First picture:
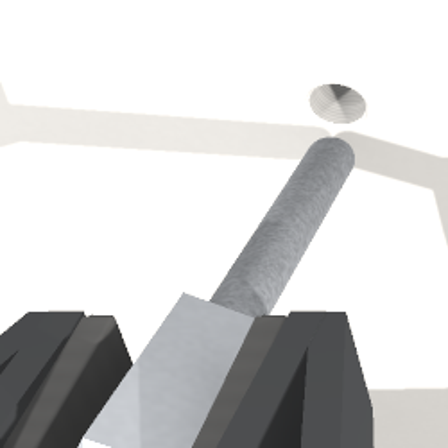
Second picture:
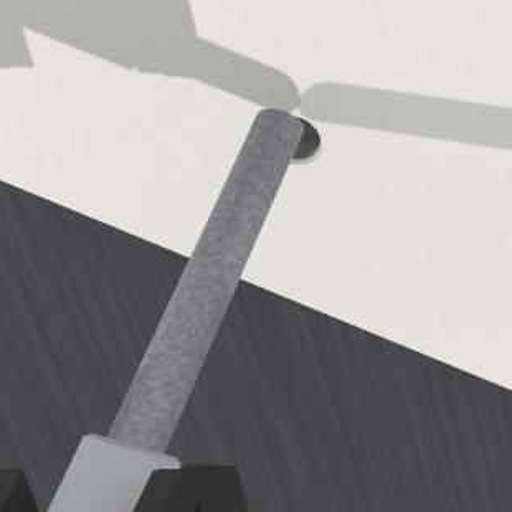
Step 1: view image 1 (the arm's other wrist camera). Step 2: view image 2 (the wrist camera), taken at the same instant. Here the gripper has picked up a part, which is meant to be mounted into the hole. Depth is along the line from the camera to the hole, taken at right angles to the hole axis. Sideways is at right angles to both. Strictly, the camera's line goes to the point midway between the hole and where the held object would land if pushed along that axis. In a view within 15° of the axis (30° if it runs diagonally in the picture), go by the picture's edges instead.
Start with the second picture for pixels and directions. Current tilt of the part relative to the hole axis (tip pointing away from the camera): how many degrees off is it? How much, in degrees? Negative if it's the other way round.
-20
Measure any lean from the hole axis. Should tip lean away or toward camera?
away
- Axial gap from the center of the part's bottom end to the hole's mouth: 2.8 mm
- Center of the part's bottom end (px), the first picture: (330, 159)
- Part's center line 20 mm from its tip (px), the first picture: (266, 264)
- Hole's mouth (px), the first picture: (336, 106)
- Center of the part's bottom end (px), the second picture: (280, 122)
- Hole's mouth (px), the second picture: (292, 139)
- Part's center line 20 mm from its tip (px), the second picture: (194, 314)
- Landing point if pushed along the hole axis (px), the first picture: (339, 137)
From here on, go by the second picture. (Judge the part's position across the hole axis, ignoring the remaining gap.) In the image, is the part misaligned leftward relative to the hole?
Yes
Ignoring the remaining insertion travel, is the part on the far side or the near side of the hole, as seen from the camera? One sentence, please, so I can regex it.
It is on the near side.
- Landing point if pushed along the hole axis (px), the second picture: (291, 105)
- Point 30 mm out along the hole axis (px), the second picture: (156, 362)
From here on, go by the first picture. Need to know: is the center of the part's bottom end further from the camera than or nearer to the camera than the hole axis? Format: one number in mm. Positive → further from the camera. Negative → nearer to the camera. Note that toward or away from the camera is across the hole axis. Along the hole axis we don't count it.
3.9
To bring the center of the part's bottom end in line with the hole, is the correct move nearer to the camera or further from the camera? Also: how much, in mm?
3.9 mm nearer
